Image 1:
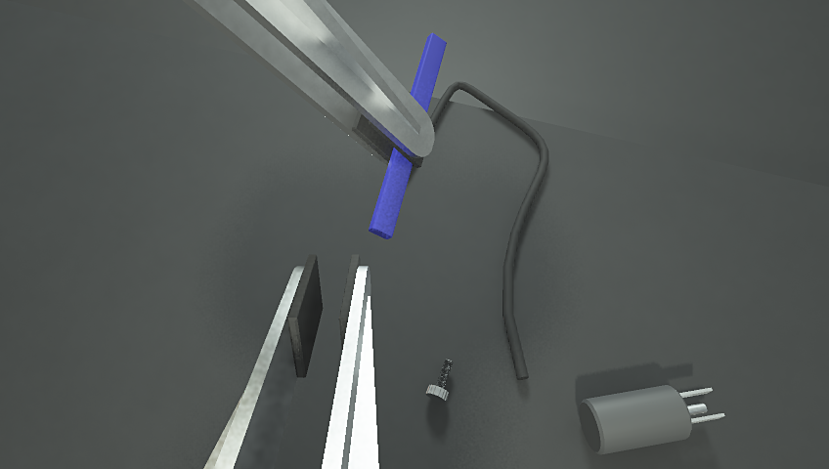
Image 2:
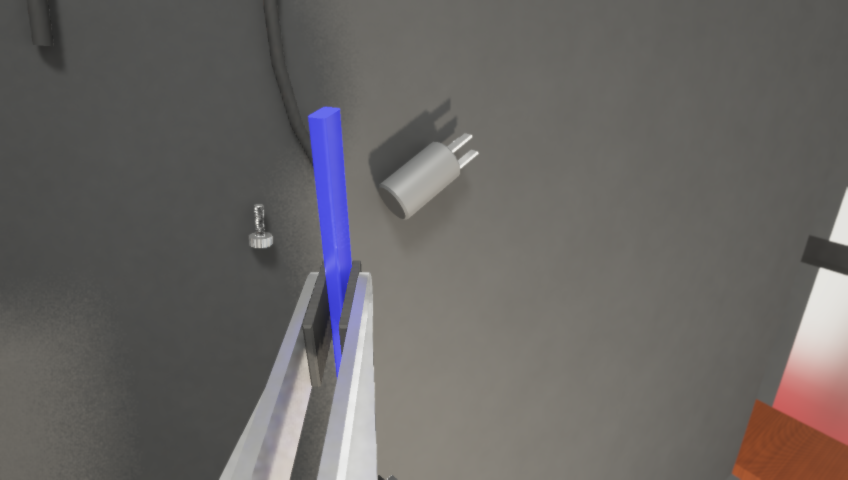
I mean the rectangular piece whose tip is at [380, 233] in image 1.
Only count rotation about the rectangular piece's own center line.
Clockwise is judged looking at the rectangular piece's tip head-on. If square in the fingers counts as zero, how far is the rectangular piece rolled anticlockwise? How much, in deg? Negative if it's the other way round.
18
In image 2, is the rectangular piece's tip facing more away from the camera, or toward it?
away
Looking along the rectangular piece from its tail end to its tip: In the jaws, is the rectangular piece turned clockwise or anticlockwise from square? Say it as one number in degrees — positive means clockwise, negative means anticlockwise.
18
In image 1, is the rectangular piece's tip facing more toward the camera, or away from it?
toward
